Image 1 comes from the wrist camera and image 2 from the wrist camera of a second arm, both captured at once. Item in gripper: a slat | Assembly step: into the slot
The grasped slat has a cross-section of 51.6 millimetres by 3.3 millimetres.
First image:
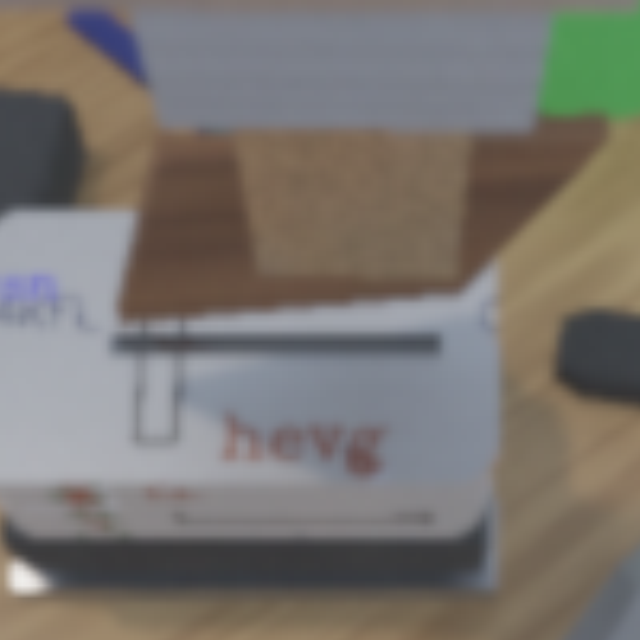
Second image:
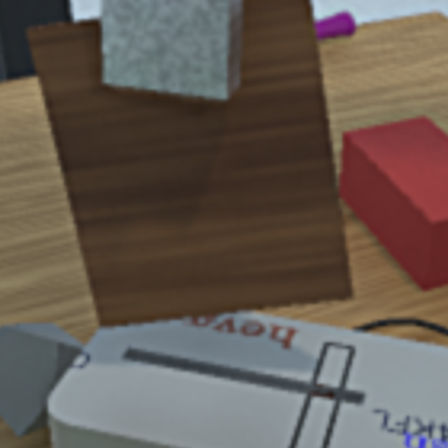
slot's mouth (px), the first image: (276, 344)
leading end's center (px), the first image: (293, 300)
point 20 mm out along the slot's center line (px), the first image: (267, 289)
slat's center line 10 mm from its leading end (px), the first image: (306, 279)
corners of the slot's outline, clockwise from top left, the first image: (110, 331), (442, 333), (442, 356), (109, 355)
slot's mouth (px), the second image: (241, 375)
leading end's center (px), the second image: (226, 311)
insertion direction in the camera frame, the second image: [-0.05, 0.87, 0.49]
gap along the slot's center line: 15.8 mm
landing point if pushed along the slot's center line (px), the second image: (224, 373)
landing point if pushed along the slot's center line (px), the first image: (298, 342)
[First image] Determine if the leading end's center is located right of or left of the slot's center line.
right
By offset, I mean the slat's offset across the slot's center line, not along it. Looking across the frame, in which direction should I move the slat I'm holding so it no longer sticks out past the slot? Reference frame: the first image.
To the left.
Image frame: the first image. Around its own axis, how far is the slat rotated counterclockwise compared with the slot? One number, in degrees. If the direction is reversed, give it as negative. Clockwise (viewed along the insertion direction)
+10
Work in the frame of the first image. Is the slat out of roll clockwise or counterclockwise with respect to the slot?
counterclockwise
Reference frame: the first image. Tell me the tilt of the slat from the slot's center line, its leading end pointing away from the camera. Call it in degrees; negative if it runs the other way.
+9
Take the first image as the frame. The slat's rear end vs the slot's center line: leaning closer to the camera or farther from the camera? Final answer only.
closer
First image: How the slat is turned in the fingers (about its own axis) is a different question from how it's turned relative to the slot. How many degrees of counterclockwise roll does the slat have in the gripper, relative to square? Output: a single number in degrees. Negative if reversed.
+11
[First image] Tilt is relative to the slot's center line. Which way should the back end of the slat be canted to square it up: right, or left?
It should be canted left.
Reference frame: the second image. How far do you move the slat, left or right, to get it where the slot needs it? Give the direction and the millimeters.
3.5 mm right
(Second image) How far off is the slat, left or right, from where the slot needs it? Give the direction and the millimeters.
3.5 mm left
